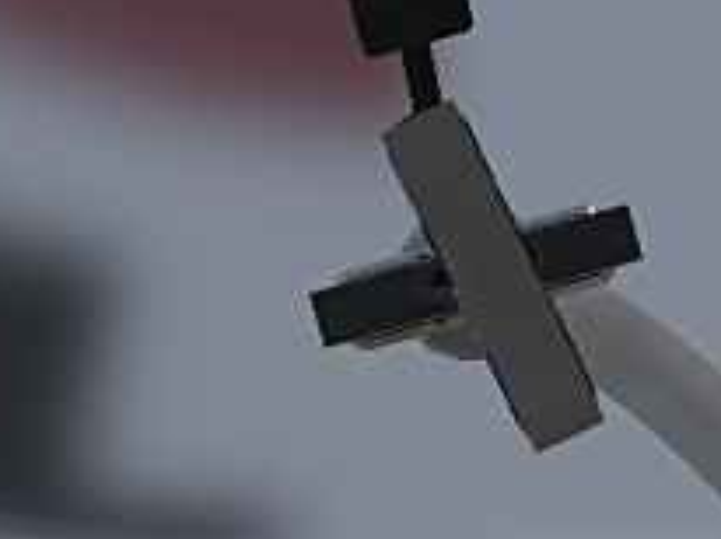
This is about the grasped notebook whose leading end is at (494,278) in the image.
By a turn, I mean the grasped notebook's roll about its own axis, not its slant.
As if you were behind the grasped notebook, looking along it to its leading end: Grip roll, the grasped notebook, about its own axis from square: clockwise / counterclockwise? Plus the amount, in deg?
11° clockwise

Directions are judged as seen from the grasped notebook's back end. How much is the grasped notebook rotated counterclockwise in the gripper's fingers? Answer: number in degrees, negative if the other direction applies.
-11

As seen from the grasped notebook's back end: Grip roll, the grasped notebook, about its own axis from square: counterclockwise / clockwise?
clockwise
